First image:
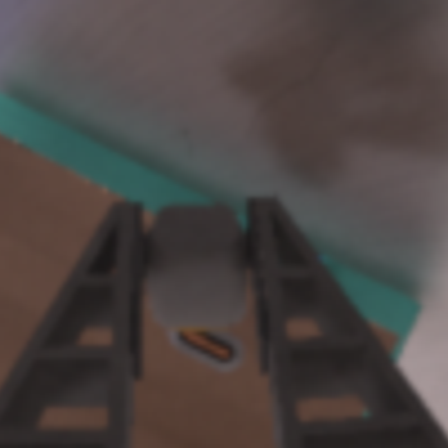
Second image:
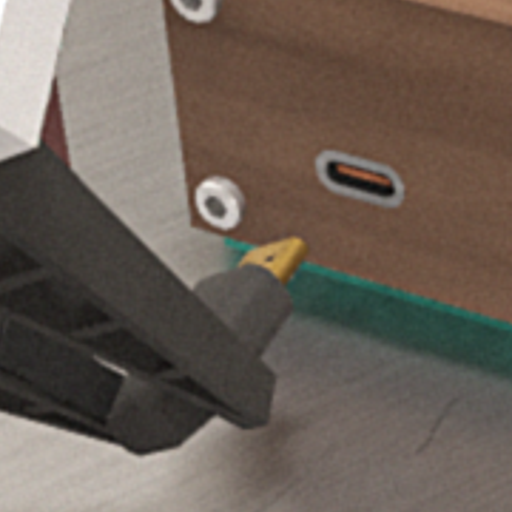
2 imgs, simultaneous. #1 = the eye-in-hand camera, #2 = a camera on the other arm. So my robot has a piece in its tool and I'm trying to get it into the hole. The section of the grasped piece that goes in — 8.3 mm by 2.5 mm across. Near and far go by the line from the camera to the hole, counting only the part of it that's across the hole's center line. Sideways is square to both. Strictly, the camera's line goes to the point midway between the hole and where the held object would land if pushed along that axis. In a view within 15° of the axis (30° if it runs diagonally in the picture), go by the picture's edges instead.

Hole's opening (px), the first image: (206, 343)
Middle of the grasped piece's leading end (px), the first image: (199, 321)
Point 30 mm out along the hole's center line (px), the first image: (212, 294)
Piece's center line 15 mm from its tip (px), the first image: (197, 275)
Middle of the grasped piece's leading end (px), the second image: (278, 252)
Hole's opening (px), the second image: (360, 178)
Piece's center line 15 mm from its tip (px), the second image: (209, 345)
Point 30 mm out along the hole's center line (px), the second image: (201, 322)
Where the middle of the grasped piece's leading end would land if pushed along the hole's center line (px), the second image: (366, 172)
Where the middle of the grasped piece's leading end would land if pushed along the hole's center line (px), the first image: (197, 346)
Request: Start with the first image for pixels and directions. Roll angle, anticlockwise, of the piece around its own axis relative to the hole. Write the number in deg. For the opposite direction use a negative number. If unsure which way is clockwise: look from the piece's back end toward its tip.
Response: 30
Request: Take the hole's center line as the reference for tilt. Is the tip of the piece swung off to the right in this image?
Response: Yes.
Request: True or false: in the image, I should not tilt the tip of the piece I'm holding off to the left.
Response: False
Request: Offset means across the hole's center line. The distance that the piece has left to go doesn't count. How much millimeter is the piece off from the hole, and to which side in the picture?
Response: 1.3 mm to the left
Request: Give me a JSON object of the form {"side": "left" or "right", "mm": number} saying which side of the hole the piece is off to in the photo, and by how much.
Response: {"side": "left", "mm": 1.3}
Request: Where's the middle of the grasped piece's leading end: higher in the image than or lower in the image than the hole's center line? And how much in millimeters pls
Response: Lower, 0.5 mm
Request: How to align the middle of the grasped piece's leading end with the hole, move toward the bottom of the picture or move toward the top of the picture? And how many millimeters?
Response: Up, 0.5 mm
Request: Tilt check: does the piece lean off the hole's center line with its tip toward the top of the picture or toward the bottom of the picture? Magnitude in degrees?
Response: Down, 8°
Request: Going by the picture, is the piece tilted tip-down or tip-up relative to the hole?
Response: tip-down
